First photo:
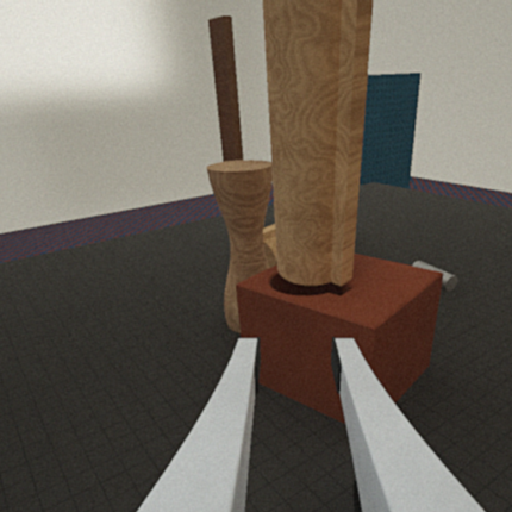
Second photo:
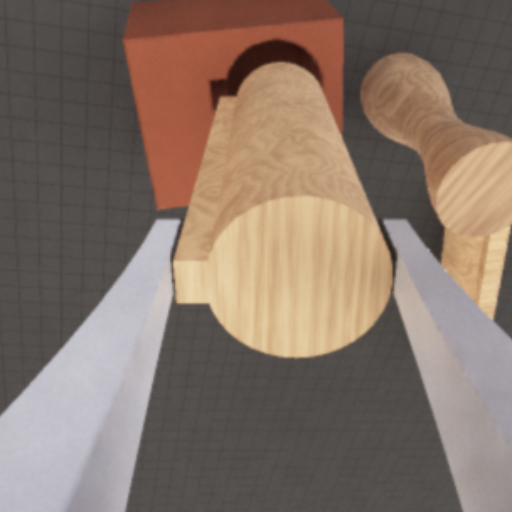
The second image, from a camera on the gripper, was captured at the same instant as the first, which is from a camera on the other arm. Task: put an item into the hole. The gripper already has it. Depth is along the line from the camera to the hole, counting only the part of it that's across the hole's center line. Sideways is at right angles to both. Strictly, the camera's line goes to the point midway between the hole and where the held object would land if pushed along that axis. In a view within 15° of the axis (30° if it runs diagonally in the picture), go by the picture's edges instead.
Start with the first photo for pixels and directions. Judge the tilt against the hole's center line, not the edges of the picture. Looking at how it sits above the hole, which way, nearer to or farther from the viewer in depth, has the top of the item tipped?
Toward the viewer
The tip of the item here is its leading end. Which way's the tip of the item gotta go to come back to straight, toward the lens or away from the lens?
Toward
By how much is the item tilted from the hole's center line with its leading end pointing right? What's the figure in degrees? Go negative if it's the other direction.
-1
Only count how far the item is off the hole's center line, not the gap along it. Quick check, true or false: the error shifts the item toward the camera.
False
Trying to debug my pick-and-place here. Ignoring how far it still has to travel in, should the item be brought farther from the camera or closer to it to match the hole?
Closer
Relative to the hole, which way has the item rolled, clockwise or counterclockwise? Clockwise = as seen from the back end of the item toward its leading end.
Clockwise
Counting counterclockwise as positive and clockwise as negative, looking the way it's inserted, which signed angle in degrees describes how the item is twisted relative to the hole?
-4°
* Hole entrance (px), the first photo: (306, 279)
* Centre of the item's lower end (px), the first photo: (310, 266)
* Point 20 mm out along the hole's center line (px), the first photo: (305, 247)
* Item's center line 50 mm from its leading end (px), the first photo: (311, 184)
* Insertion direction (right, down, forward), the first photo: [0.04, 0.86, 0.52]
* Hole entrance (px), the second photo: (274, 89)
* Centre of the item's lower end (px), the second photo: (280, 108)
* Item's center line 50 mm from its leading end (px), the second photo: (283, 142)
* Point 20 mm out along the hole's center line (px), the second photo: (281, 106)
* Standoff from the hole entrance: 6.1 mm
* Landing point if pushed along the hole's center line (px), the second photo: (278, 103)
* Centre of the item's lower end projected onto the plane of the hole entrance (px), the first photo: (311, 275)
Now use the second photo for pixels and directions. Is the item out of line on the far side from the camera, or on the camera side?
On the far side from the camera, 6.7 mm.
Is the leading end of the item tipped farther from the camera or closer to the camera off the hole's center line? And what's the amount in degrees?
Farther, 10 degrees
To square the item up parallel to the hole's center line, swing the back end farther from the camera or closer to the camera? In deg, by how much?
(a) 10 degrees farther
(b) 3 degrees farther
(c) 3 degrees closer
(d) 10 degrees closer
a
